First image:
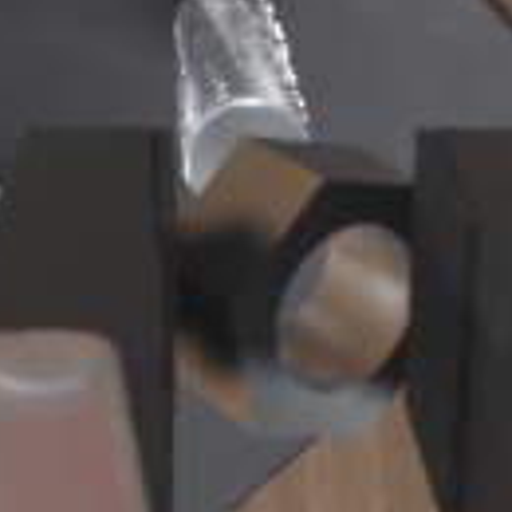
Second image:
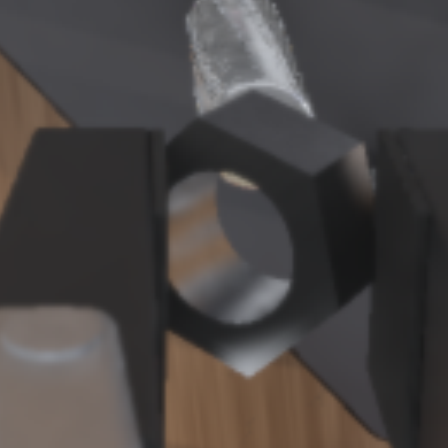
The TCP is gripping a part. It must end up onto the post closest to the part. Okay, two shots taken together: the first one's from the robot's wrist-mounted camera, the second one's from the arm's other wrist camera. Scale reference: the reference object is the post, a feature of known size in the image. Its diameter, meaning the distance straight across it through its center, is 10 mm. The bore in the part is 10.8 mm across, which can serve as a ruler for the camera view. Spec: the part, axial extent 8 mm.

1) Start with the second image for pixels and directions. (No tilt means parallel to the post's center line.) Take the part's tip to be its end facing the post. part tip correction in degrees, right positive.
-31
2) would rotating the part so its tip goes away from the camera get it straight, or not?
no
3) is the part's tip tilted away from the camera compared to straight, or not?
yes
